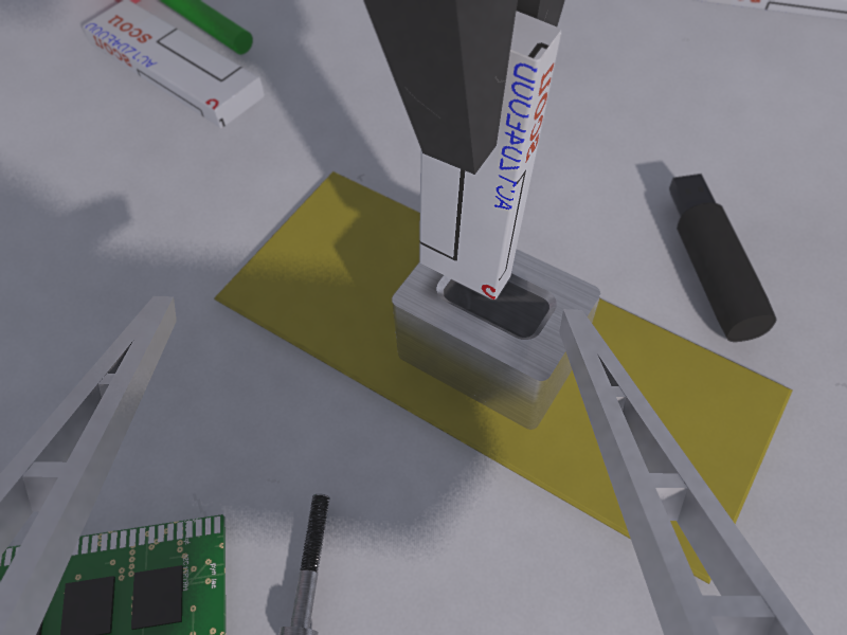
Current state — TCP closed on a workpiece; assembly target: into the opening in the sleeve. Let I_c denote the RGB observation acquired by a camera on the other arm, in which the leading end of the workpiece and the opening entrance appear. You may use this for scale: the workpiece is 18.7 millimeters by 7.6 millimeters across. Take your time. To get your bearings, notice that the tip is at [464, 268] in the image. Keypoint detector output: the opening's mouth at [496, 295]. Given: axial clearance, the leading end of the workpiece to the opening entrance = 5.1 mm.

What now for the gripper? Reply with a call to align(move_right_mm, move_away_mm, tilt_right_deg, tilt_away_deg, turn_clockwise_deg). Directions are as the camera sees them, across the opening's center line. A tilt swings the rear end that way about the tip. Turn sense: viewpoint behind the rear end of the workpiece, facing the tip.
align(7.1, -3.1, -2, 4, 2)
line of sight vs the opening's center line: 34°
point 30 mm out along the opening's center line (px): [504, 204]
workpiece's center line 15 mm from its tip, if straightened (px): [466, 223]
